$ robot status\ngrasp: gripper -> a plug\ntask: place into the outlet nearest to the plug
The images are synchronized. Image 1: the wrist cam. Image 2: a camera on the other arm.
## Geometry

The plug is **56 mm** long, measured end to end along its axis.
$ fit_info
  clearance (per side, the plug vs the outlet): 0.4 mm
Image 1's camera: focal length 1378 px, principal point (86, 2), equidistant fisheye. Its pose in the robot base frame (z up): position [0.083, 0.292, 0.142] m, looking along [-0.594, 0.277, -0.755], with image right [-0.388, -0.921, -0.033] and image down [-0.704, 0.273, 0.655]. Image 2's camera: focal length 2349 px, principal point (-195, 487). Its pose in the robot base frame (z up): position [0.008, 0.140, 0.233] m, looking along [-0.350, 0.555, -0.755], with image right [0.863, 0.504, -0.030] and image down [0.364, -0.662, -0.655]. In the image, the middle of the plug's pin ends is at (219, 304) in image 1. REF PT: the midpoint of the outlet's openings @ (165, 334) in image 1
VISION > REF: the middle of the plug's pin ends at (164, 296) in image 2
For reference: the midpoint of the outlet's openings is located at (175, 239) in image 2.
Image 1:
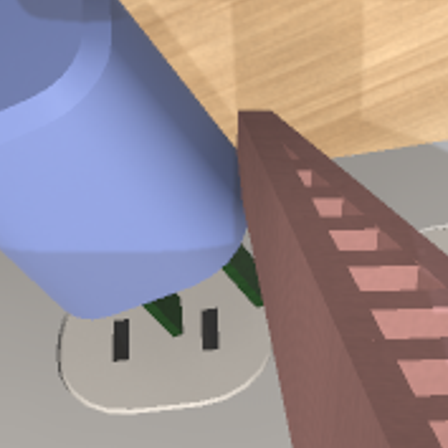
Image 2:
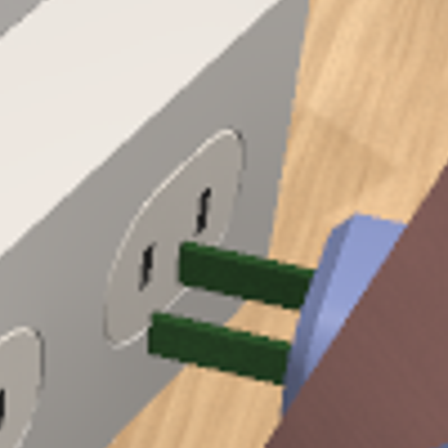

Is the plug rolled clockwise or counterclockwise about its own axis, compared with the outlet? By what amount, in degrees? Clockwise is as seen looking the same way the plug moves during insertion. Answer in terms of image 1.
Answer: 2 degrees counterclockwise
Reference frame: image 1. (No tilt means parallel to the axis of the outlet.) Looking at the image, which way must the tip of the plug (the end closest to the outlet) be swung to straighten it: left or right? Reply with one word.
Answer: left
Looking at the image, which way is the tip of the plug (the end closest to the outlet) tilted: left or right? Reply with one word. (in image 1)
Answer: right
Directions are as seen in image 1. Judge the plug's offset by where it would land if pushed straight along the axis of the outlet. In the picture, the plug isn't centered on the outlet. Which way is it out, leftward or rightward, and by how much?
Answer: Rightward, 8 mm
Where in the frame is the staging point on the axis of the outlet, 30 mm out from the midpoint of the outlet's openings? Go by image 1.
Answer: (118, 198)
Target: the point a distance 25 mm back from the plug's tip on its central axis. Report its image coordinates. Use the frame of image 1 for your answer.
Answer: (128, 205)
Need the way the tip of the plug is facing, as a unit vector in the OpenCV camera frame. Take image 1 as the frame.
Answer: [0.52, 0.64, 0.57]
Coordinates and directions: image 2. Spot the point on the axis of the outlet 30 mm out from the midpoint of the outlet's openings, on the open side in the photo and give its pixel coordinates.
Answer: (385, 343)
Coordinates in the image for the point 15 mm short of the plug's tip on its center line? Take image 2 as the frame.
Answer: (283, 324)
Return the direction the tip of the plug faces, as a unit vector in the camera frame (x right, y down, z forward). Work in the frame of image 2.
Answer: [-0.93, -0.25, 0.28]
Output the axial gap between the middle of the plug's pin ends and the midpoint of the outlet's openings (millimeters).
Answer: 4
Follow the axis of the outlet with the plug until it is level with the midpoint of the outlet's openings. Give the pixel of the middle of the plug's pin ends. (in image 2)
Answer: (136, 282)
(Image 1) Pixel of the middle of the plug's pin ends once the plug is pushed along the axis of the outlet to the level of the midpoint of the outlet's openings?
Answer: (224, 321)
